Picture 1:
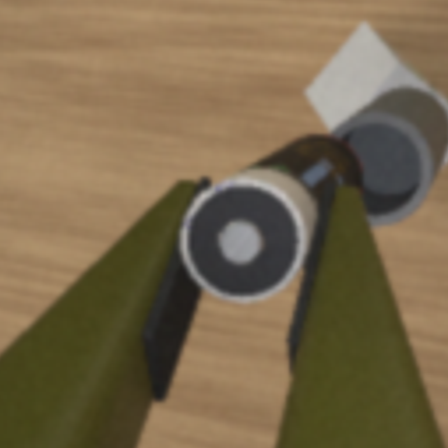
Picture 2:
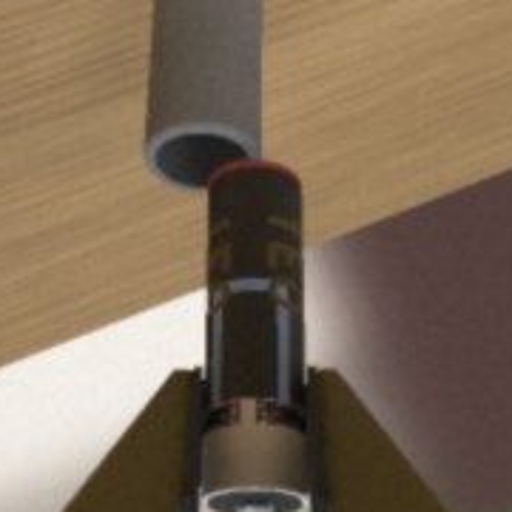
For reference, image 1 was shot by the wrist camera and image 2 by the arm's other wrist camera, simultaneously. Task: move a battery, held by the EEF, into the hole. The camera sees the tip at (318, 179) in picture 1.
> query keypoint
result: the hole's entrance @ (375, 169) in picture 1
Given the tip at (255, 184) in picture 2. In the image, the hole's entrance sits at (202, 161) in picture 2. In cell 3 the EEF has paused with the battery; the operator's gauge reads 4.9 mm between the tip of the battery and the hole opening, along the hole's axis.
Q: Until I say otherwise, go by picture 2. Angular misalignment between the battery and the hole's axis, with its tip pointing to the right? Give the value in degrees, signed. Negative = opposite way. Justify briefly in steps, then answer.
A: Tip at (255, 184)
30 mm back along its center line: (255, 365)
If it were straight, that would be at (253, 364)
The difference has a component of 1.8 px to the right
At about 7.11 px/mm, that's 1.8 / 7.11 = 0.3 mm
Its tail end leans asin(0.3 / 30) = 1° that way, so its tip points to the left
Final answer: -1

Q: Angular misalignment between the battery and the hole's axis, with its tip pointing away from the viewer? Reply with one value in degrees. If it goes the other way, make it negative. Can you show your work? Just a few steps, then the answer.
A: If it were straight, the battery would be seen about 57° from end-on
It's seen about 57° from end-on
Its tail end leans 57 - 57 = 0°
Final answer: 0

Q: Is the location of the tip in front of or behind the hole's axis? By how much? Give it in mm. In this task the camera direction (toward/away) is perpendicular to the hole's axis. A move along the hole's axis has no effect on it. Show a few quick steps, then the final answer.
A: Tip at (255, 184), hole at (202, 161)
Gap along the axis ≈ 4.9 mm
Pushed straight in, it lands at (255, 157)
Its miss has a component of 5.2 px toward the viewer
Scale that way ≈ 3.72 px/mm
Offset = 5.2 / 3.72 = 1.4 mm
Final answer: 1.4 mm in front

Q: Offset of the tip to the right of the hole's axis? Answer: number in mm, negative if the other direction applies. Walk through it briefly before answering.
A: Tip at (255, 184), hole at (202, 161)
Gap along the axis ≈ 4.9 mm
Pushed straight in, it lands at (255, 157)
Its miss has a component of 52.7 px to the right
Scale that way ≈ 6.45 px/mm
Offset = 52.7 / 6.45 = 8.2 mm
Final answer: 8.2

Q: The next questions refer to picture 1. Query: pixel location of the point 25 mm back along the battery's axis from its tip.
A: (286, 205)

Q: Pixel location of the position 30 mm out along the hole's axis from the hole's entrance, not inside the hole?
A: (348, 201)

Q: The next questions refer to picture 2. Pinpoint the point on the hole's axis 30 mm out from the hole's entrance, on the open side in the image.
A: (196, 336)

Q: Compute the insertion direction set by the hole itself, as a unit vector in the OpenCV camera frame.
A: [0.01, -0.91, 0.42]

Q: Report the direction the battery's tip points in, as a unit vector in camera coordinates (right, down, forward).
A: [0.00, -0.91, 0.41]

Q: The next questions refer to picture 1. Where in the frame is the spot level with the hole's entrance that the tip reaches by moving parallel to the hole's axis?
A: (323, 174)
